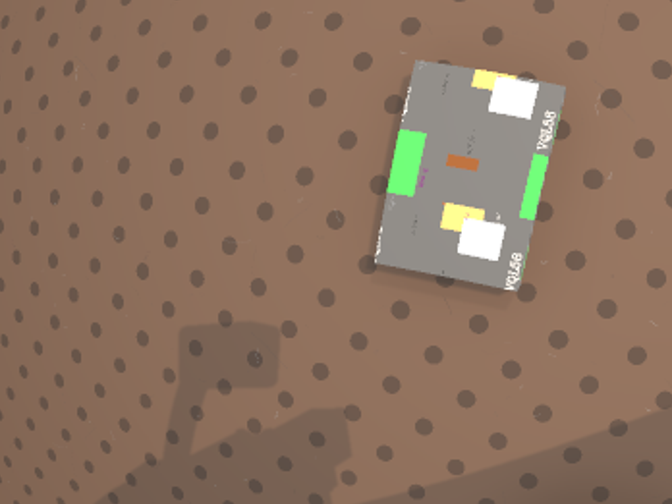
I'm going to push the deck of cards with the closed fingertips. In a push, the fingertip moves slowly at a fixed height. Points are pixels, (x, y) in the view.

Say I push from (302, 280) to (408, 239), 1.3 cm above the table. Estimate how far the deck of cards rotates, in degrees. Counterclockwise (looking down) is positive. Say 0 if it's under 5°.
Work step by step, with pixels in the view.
In the view, it goes mostly right.
The center of mass is at (468, 174).
The push's line passes below the center of mass.
Pushing right, below the center of mass, turns it counterclockwise.
Answer: 16
